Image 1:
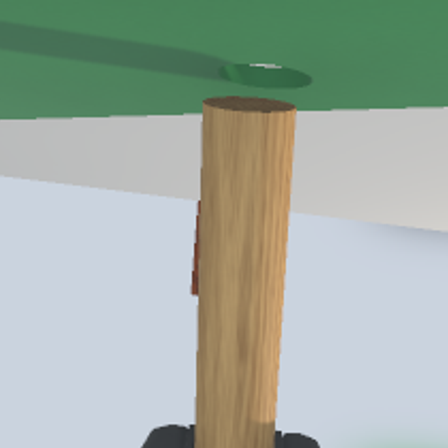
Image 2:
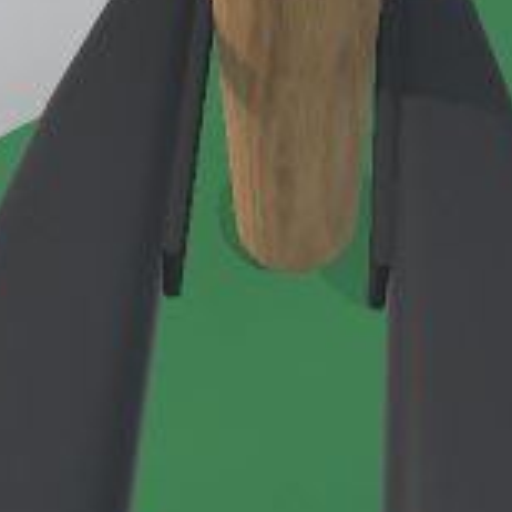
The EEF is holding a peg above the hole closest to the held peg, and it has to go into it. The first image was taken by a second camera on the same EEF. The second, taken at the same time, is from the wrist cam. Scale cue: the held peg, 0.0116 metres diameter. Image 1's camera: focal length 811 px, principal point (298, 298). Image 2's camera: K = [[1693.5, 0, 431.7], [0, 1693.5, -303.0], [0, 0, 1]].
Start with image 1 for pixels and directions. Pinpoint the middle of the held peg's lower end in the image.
(249, 104)

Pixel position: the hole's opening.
(264, 77)

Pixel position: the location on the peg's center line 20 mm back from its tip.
(242, 256)

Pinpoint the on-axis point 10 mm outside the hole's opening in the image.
(258, 158)

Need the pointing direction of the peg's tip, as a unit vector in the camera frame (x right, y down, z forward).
[0.07, -0.92, -0.38]

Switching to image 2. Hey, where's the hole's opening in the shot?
(280, 207)

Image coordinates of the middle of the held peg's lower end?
(296, 211)

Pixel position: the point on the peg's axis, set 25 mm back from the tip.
(296, 126)

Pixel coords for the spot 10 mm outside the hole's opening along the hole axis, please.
(279, 217)

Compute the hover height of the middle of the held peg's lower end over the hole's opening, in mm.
3

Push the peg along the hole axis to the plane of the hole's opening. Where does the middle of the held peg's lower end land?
(296, 207)

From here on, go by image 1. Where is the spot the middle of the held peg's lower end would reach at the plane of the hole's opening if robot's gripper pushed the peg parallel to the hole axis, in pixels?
(251, 75)

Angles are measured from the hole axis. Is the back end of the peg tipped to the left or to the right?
right

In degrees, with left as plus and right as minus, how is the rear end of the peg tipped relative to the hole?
-2°

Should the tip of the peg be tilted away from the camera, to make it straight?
Yes

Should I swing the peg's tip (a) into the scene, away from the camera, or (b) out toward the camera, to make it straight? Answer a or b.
a

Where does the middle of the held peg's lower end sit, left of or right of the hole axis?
Left

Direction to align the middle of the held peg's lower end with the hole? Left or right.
Right
